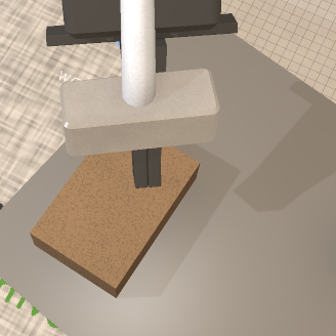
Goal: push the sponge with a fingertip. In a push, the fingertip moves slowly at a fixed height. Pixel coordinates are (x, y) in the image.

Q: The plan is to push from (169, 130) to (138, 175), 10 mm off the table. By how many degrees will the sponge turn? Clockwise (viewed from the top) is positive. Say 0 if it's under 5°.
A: 0
